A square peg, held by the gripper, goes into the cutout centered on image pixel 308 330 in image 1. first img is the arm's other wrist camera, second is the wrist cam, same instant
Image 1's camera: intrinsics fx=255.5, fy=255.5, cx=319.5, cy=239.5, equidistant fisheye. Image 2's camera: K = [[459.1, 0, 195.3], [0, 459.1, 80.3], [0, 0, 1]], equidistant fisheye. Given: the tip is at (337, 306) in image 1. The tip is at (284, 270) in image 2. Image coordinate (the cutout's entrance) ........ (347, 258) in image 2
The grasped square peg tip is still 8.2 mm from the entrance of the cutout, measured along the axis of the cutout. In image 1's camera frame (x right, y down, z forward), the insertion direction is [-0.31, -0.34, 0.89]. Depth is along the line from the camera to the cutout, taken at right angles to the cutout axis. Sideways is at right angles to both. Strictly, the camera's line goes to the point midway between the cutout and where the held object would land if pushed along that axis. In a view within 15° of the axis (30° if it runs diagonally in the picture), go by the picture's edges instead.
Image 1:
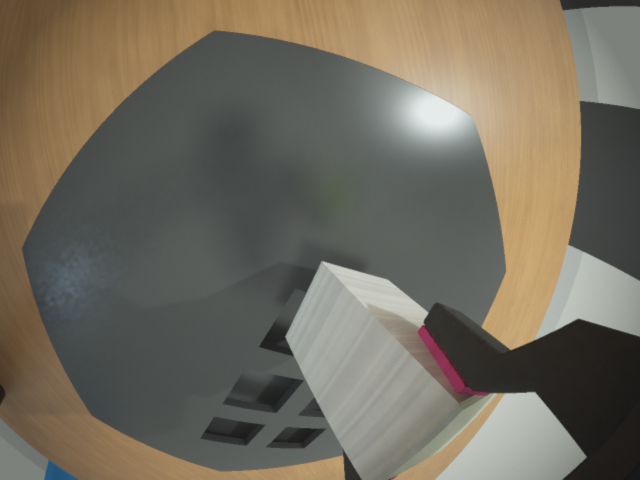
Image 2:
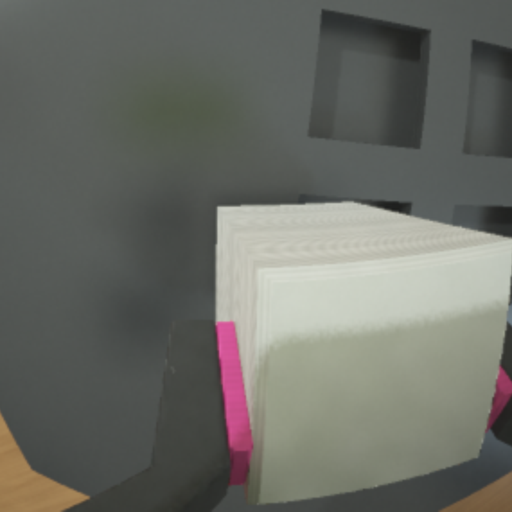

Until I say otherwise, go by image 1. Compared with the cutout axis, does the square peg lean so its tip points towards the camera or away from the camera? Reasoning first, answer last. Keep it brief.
Tip at (337, 306)
50 mm back along its center line: (426, 412)
If it were straight, that would be at (413, 416)
The difference has a component of 4.3 px away from the camera
At about 1.29 px/mm, that's 4.3 / 1.29 = 3.3 mm
Its tail end leans asin(3.3 / 50) = 4° that way, so its tip points towards the camera
=> Towards
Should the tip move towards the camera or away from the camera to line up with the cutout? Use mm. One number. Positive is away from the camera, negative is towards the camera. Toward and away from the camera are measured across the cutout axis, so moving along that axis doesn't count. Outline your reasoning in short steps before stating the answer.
Image 1: tip at (337, 306), cutout at (308, 330)
Image 2: tip at (284, 270), cutout at (347, 258)
Let g be the gap along the axis, d the offset away from image 1's camera, and s the offset to the right in image 1
s ≈ 14.4 mm
In image 1 it looks -3.8 mm out along the axis: 0.68 g + 0.73 d - 0.07 s = -3.8
In image 2 it looks 11.5 mm across the axis (down is positive): -1.0 d - 0.01 s = 11.5
Solving: g = 8.4 mm, d = -11.6 mm
=> 11.6
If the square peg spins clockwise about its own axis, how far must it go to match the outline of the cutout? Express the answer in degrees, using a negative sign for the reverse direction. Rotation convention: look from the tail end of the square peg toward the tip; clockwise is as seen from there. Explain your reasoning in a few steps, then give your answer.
Across its tip, its midline runs from (321, 335) to (355, 272)
Matched to the cutout, that would run from (317, 335) to (358, 274)
So it's rolled about 7° counterclockwise
=> 7
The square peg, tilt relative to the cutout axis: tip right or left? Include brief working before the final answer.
Tip at (337, 306)
50 mm back along its center line: (426, 412)
If it were straight, that would be at (413, 416)
The difference has a component of 15.1 px right
At about 4.14 px/mm, that's 15.1 / 4.14 = 3.6 mm
Its tail end leans asin(3.6 / 50) = 4° that way, so its tip points left
=> Left
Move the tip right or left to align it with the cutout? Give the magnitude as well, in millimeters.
Left, 14.4 mm
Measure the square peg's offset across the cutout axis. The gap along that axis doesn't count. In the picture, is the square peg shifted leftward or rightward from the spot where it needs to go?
It's shifted rightward.
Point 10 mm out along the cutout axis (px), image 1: (315, 346)
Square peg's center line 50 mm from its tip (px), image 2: (366, 360)
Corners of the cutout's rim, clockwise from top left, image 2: (299, 193), (412, 202), (388, 314), (277, 312)
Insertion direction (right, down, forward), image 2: [-0.03, 0.07, 1.00]
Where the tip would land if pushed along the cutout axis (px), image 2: (277, 259)
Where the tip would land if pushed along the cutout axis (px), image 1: (329, 294)
